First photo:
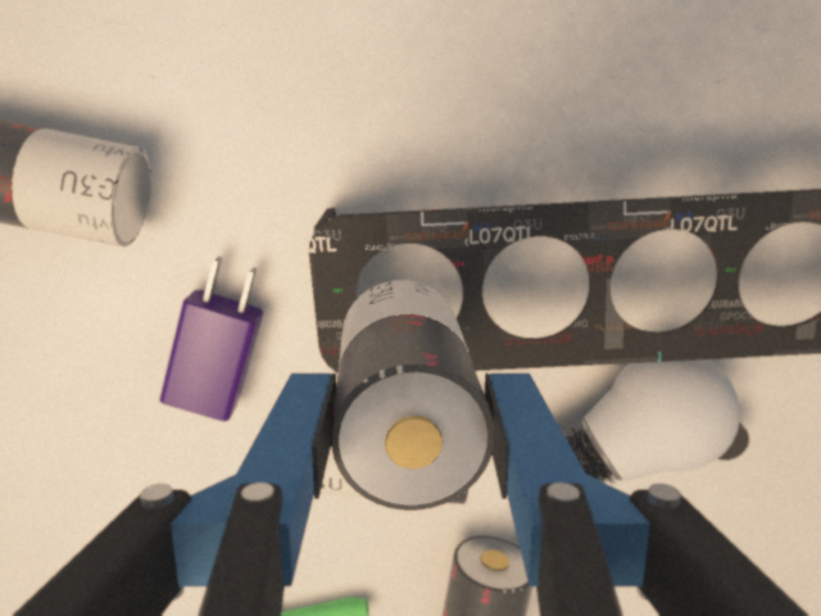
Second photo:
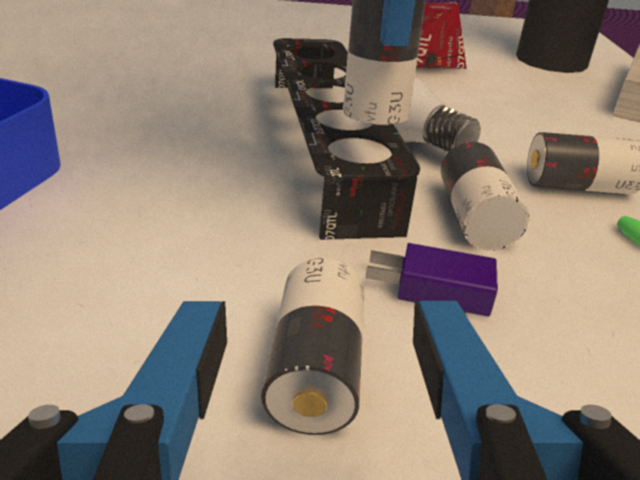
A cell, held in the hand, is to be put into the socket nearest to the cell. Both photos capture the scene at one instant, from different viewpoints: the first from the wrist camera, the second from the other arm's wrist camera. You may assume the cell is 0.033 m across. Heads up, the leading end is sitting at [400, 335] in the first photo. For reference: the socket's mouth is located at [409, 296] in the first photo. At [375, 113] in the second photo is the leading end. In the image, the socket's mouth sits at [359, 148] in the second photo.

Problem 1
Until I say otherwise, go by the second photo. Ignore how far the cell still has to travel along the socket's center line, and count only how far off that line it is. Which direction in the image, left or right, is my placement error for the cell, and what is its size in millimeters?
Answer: Right, 5.7 mm
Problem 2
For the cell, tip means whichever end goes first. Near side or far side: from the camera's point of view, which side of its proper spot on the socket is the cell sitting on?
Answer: Near side
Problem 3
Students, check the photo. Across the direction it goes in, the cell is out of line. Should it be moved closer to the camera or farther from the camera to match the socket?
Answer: Farther
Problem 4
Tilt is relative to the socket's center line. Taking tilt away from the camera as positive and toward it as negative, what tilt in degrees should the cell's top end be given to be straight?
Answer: -3°
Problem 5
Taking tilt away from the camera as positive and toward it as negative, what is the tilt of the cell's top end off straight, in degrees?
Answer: +3°
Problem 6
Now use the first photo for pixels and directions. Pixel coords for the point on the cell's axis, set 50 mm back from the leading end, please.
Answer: [410, 415]
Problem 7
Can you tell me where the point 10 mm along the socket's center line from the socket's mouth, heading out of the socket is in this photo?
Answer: [409, 306]
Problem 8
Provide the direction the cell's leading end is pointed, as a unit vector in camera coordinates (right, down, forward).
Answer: [-0.06, -0.31, 0.95]
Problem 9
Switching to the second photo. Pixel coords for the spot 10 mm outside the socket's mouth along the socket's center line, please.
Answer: [362, 130]
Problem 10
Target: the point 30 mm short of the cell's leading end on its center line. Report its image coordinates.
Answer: [382, 52]
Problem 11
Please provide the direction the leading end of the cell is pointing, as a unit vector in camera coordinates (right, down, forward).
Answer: [-0.07, 0.86, 0.51]
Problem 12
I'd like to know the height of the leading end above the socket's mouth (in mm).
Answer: 20.4 mm
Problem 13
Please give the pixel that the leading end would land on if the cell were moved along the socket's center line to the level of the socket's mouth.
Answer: [370, 150]
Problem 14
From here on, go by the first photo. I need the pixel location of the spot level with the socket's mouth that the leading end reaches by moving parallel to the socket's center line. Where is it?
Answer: [401, 312]
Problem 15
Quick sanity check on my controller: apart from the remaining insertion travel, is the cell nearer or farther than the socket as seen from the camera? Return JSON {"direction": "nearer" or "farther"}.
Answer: {"direction": "farther"}
